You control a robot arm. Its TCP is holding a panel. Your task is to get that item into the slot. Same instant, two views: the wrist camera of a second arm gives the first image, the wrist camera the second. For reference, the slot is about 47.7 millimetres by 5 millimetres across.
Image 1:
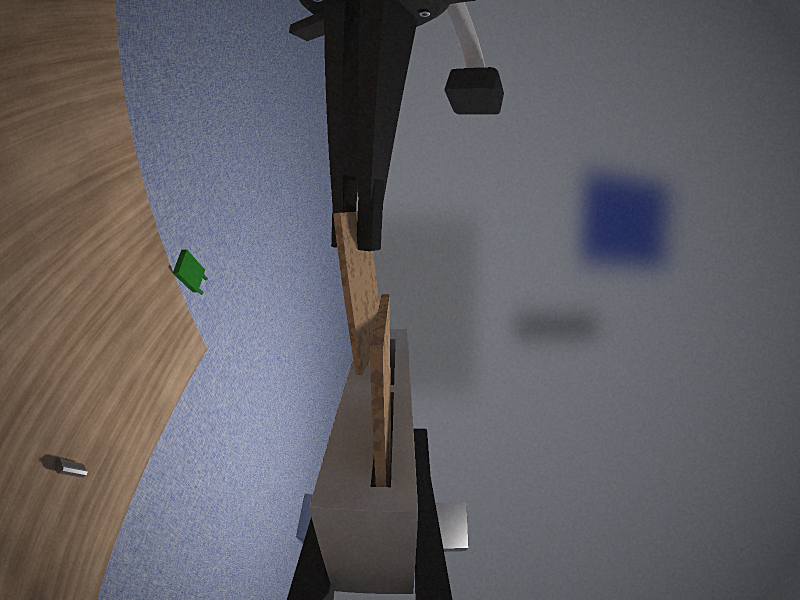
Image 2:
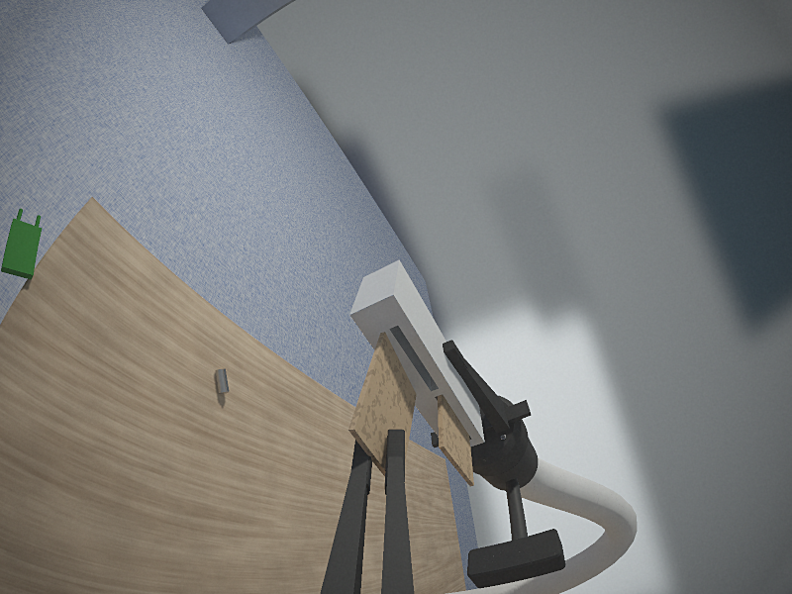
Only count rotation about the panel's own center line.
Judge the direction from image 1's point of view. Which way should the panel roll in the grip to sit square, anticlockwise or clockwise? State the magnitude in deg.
22° clockwise
